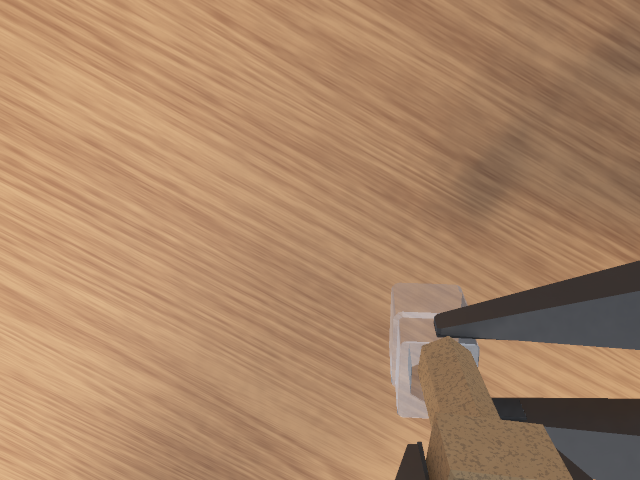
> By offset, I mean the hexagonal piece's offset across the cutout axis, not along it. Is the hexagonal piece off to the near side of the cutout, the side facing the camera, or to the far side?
near
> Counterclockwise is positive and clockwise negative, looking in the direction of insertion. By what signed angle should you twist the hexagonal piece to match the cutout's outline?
+6°
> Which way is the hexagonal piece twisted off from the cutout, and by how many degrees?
Clockwise, 6°
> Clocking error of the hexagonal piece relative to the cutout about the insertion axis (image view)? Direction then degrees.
CW 6 deg
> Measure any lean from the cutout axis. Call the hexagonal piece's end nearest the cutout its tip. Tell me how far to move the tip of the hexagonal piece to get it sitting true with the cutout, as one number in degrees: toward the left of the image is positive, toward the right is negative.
-3°
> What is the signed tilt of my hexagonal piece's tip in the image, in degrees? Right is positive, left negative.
-3°
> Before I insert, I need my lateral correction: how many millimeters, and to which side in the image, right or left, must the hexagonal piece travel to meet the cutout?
3.4 mm, left
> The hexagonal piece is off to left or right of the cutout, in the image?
Right
